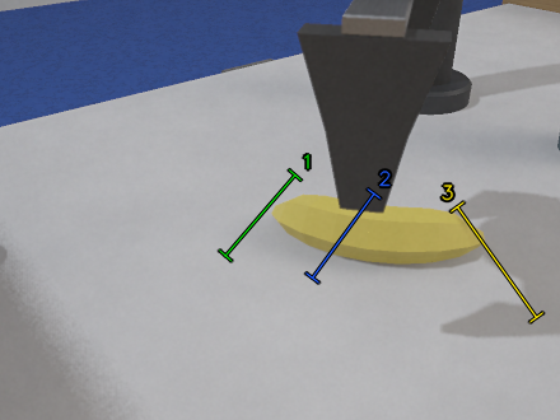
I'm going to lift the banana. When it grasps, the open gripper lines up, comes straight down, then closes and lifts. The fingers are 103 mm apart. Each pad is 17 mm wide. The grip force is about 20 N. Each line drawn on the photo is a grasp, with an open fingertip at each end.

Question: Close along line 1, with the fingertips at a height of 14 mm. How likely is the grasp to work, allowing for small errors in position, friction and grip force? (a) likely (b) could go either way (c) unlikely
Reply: c
